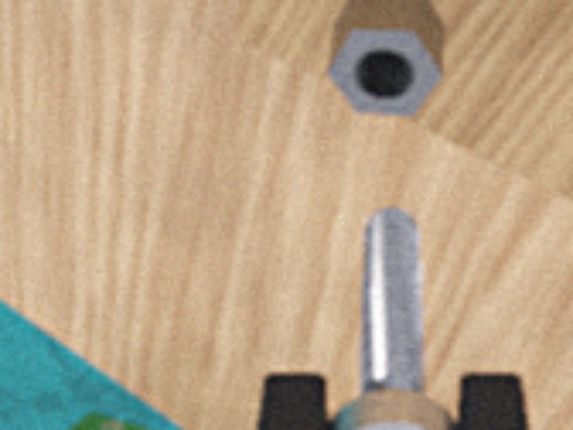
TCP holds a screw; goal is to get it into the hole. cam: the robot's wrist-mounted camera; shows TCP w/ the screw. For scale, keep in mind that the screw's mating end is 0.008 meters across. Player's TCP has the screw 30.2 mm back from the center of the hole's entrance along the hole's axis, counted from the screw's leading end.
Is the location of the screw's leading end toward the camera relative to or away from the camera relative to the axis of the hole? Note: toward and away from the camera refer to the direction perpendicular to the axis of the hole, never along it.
away
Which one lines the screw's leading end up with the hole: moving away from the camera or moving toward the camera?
toward
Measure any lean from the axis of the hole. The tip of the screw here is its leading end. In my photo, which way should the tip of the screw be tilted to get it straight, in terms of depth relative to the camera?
Toward the camera
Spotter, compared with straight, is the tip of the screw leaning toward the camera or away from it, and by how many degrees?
Away from the camera, 16°
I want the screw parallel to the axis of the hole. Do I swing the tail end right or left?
left
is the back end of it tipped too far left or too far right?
right
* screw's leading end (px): [391, 229]
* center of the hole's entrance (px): [384, 74]
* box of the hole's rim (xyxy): [354, 49, 414, 99]
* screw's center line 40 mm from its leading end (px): [392, 403]
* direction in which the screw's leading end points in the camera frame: [0.00, -0.65, 0.76]
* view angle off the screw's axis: 30 degrees
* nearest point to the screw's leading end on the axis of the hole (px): [370, 212]
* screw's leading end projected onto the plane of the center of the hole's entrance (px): [402, 91]
